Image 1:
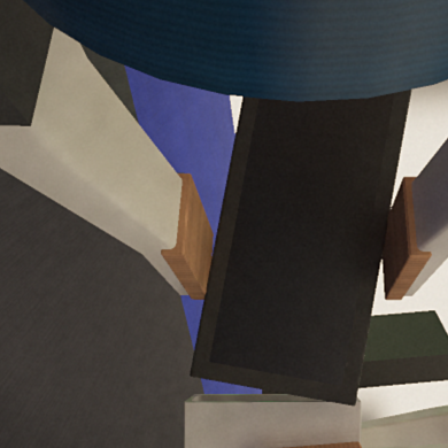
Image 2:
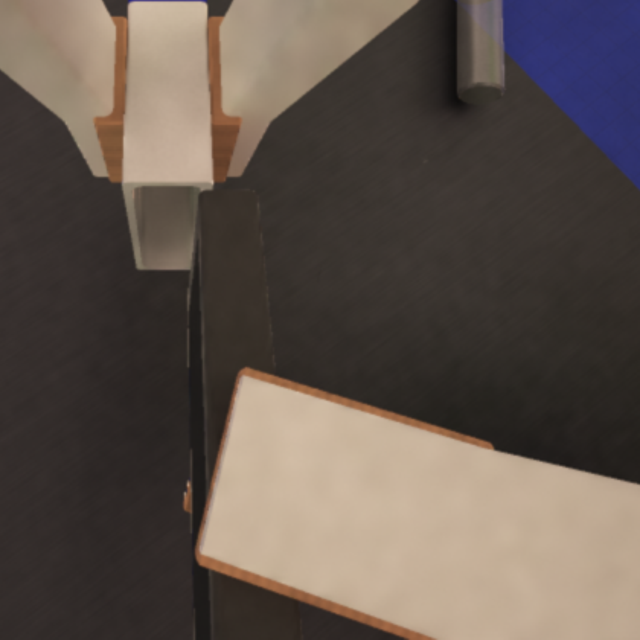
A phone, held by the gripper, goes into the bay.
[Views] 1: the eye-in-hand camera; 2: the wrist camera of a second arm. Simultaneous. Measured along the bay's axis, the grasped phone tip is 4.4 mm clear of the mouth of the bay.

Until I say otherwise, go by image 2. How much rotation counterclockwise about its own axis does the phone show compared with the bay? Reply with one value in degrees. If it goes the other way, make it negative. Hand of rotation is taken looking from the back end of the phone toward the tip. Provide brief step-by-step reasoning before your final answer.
Across its tip, its midline runs from (192, 254) to (241, 255)
Matched to the bay, that would run from (192, 254) to (241, 254)
So it's rolled about 1° clockwise
=> -1
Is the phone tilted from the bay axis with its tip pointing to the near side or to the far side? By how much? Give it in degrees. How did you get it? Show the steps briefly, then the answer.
If it were straight, the phone would be seen about 73° from end-on
It's seen about 63° from end-on
Its back end leans 73 - 63 = 10° to the near side, so its tip points to the far side
=> 10° to the far side
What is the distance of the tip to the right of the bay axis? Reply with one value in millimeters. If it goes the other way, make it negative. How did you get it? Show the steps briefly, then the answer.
Tip at (216, 254), bay at (167, 234)
Gap along the axis ≈ 4.4 mm
Pushed straight in, it lands at (216, 234)
Its miss has a component of 48.6 px right
Scale that way ≈ 4.89 px/mm
Offset = 48.6 / 4.89 = 9.9 mm
=> 9.9
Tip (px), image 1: (273, 388)
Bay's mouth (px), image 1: (274, 397)
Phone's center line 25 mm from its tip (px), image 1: (289, 304)
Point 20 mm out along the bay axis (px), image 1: (274, 334)
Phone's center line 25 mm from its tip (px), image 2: (223, 381)
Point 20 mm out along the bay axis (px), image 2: (167, 334)
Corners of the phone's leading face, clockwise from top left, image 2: (199, 189), (258, 189), (229, 301), (187, 301)
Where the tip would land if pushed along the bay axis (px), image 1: (273, 403)
